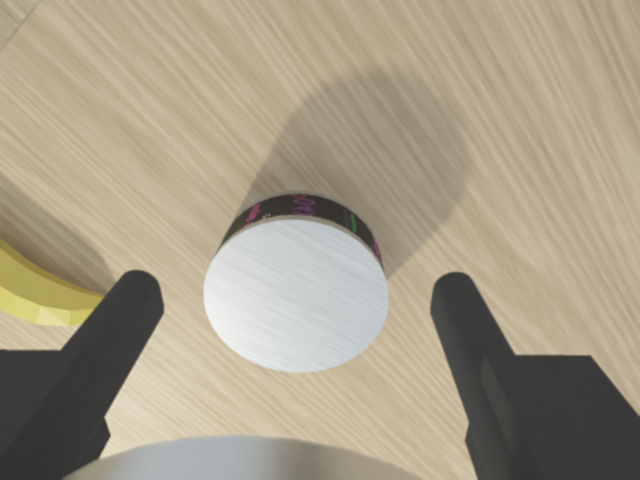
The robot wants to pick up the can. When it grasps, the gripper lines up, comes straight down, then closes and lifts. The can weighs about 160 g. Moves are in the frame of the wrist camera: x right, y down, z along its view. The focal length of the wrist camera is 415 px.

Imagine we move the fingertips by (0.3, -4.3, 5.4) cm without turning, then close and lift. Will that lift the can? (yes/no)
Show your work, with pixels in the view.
Open fingertips: (212, 186) and (405, 187)
Their height above the table: 1.2 cm
Way in: clear.
The fingers overlap it by 2.3 cm from their tips.
They only catch its edge, so the first finger pushes it aside.
Answer: no

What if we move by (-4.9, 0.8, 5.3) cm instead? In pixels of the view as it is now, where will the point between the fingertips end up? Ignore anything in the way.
(195, 299)

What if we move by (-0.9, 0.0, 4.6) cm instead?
(282, 282)

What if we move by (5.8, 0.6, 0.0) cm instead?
(474, 315)

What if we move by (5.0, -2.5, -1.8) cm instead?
(468, 217)
